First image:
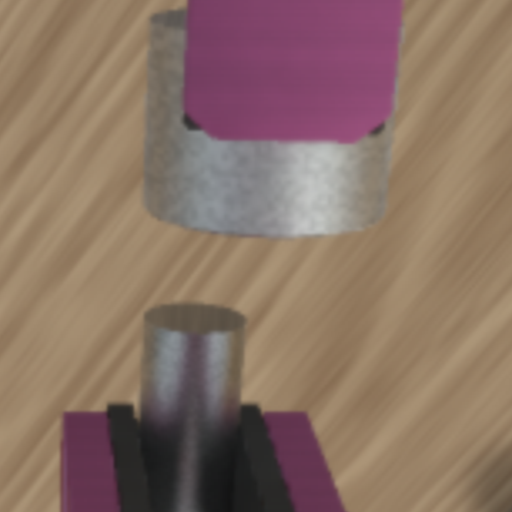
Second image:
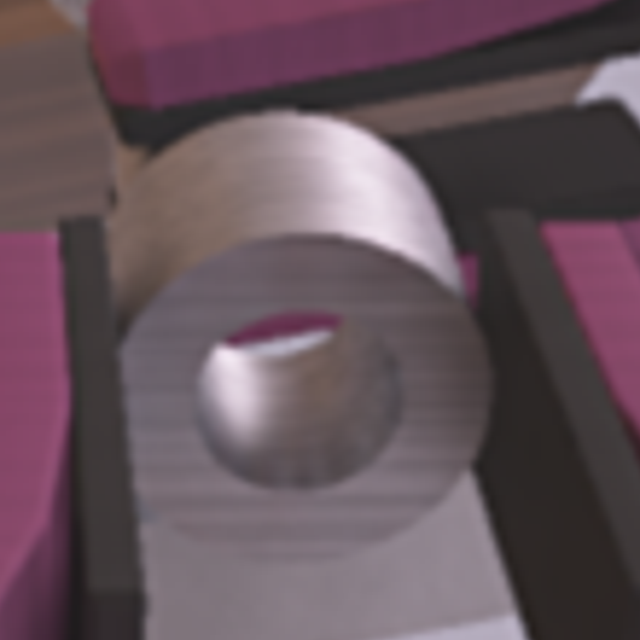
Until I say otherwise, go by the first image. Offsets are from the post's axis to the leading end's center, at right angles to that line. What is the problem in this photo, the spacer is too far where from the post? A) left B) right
B

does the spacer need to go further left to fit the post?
yes

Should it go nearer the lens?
No

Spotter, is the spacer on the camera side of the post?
Yes
